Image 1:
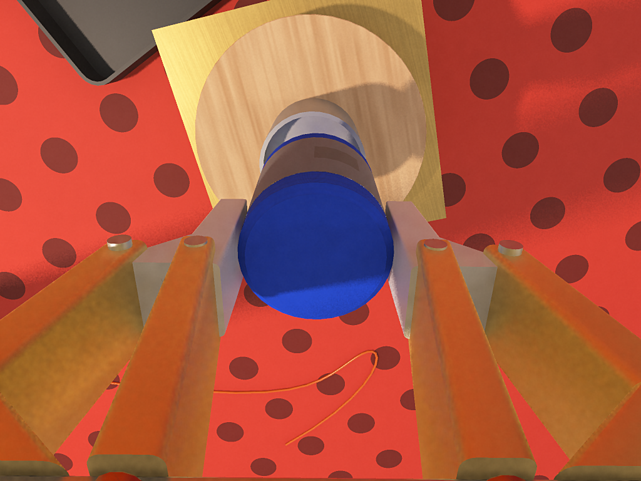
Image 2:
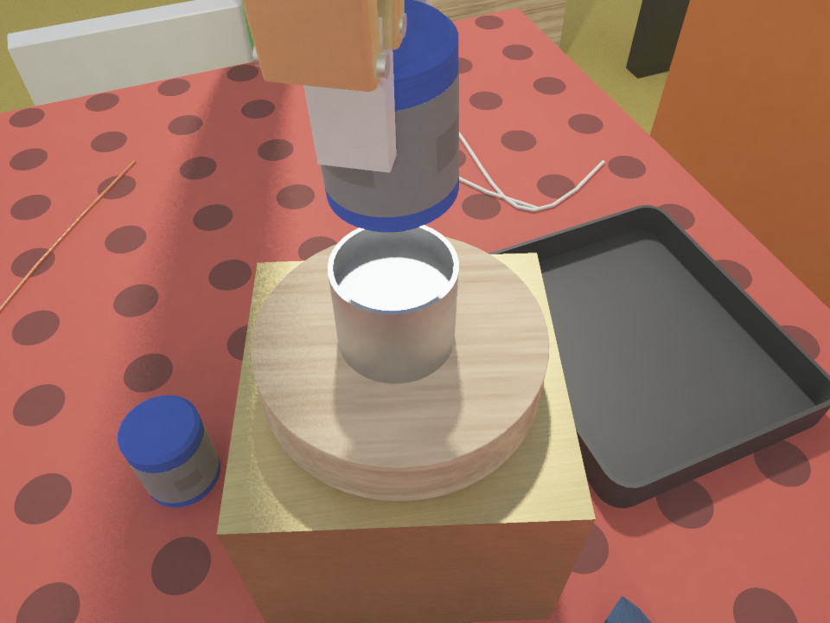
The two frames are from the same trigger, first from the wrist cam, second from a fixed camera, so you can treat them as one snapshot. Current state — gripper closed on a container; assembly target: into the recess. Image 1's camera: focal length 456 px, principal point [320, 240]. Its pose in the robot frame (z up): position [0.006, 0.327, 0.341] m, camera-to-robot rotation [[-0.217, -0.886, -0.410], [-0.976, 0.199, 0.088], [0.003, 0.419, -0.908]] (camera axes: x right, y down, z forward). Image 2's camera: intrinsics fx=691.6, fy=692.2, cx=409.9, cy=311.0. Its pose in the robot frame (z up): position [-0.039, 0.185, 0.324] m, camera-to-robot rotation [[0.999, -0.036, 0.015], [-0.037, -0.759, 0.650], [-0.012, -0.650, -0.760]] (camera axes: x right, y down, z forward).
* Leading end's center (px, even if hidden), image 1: [316, 188]
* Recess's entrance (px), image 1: [312, 166]
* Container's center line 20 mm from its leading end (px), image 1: [316, 212]
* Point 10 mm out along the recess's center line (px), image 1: [312, 173]
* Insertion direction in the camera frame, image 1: [0.00, -0.42, 0.91]
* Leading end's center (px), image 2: [393, 192]
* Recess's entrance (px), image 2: [393, 264]
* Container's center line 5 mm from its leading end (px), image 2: [391, 178]
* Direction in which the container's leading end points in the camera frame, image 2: [0.06, 0.65, 0.75]
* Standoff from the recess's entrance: 31 mm
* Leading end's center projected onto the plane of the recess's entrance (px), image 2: [396, 268]
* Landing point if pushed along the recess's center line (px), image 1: [316, 163]

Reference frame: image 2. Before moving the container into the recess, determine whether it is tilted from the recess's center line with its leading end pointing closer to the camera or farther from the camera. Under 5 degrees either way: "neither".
neither

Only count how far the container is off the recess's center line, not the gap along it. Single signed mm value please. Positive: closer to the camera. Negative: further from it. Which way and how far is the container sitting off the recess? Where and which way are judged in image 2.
2

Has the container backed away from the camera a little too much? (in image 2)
No

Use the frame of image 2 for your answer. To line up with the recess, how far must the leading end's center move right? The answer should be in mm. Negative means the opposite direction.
-1
